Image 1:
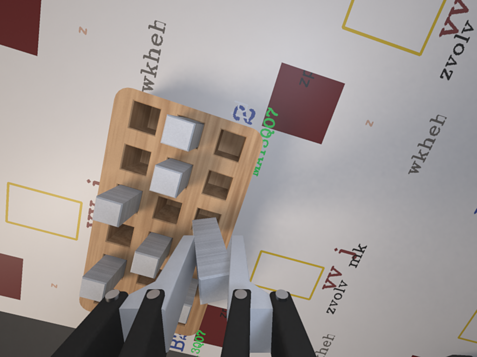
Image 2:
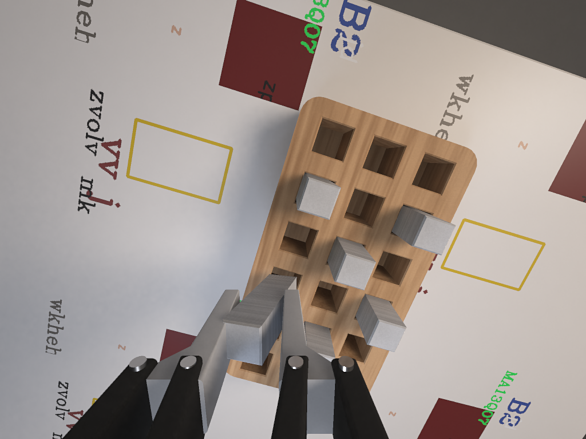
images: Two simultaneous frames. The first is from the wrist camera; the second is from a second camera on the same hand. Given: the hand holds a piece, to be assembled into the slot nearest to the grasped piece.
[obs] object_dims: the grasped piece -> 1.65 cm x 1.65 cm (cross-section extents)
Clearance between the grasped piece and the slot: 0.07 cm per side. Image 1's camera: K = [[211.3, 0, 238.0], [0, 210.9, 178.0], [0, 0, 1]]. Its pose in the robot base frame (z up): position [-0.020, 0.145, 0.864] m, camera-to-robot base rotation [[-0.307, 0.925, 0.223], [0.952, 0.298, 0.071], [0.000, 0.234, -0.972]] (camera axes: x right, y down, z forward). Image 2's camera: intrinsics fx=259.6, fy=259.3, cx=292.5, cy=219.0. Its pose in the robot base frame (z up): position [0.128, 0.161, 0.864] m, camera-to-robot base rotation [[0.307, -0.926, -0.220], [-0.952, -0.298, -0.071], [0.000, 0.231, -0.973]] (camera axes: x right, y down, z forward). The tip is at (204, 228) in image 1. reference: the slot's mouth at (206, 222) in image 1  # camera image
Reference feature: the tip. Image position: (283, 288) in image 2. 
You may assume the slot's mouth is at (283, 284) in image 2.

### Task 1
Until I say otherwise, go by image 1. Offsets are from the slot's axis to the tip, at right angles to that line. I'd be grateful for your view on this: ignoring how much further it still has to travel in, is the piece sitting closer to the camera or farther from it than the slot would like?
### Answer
farther
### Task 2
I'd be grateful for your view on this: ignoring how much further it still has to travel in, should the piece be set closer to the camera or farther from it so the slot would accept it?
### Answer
closer
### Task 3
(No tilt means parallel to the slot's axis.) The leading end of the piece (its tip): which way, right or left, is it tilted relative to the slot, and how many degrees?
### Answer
Left, 16°
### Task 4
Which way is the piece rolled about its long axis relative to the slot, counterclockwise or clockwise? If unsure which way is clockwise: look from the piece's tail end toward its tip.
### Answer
Counterclockwise
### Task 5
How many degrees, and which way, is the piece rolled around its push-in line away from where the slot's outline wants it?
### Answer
18° counterclockwise.
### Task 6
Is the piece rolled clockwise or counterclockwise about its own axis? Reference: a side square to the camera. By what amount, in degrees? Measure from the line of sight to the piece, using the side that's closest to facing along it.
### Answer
Clockwise, 8 deg
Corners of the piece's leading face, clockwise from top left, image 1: (193, 220), (214, 217), (215, 235), (194, 238)
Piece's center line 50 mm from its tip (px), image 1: (215, 281)
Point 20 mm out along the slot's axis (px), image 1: (201, 235)
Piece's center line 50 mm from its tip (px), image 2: (246, 335)
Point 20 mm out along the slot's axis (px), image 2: (281, 301)
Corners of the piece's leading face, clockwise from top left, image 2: (271, 275), (295, 277), (295, 302), (271, 298)
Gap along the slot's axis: 8 mm
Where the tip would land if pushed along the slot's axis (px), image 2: (283, 282)
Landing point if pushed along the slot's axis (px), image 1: (206, 223)
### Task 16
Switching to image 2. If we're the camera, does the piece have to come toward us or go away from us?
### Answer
away from us
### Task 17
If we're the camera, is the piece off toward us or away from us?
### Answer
toward us
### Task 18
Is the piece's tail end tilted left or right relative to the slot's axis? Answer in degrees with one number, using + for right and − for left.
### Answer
-15
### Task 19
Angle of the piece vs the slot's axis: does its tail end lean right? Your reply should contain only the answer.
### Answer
No
